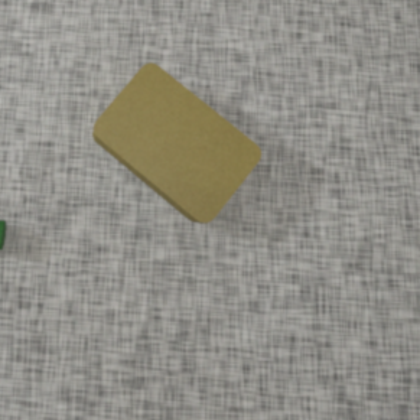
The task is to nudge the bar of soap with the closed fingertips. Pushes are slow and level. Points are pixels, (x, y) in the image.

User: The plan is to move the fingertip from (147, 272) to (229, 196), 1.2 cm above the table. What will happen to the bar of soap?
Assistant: It slides, and turns counterclockwise by about 25° (seen from above).
